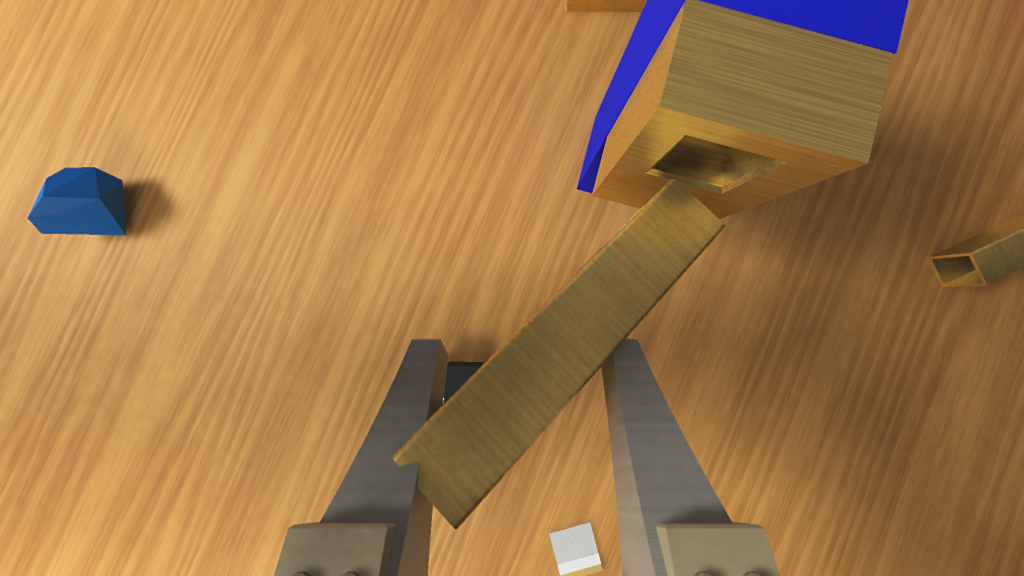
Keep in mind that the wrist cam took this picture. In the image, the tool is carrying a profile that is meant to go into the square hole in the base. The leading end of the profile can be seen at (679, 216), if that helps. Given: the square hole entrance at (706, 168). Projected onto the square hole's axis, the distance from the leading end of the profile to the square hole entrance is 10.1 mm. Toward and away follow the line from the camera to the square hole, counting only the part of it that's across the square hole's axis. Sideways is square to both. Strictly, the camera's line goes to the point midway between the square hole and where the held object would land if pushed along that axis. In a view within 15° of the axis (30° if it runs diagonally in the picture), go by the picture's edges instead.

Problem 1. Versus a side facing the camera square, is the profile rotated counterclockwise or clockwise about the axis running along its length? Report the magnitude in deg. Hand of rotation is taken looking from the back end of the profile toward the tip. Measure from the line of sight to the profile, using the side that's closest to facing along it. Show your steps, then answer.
Across its tip, its midline runs from (655, 194) to (703, 239)
Square to the camera, that would run from (653, 196) to (706, 237)
So it's rolled about 7° clockwise
Final answer: clockwise, 7°
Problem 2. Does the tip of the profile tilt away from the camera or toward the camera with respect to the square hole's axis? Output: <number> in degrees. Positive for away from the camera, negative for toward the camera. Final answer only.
26
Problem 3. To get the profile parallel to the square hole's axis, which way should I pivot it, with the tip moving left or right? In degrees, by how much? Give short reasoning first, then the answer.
Tip at (679, 216)
50 mm back along its center line: (571, 330)
If it were straight, that would be at (639, 375)
The difference has a component of 69.1 px left
At about 3.64 px/mm, that's 69.1 / 3.64 = 19.0 mm
Its back end leans asin(19.0 / 50) = 22° that way, so its tip points right
Final answer: left, 22°
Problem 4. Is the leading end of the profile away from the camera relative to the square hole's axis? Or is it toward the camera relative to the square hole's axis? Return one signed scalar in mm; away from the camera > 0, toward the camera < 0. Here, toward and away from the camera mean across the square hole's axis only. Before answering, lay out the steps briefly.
Tip at (679, 216), square hole at (706, 168)
Gap along the axis ≈ 10.1 mm
Pushed straight in, it lands at (687, 185)
Its miss has a component of 18.8 px away from the camera
Scale that way ≈ 1.52 px/mm
Offset = 18.8 / 1.52 = 12.4 mm
Final answer: 12.4
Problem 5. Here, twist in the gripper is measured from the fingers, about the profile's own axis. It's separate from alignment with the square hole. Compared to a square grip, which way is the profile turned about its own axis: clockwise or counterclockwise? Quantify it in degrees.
clockwise, 10°
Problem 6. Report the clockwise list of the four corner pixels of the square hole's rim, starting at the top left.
(651, 172), (688, 138), (776, 162), (720, 191)
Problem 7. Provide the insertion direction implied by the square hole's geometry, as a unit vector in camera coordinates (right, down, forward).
[0.26, -0.97, 0.04]
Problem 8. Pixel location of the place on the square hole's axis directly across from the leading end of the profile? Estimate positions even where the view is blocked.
(697, 204)
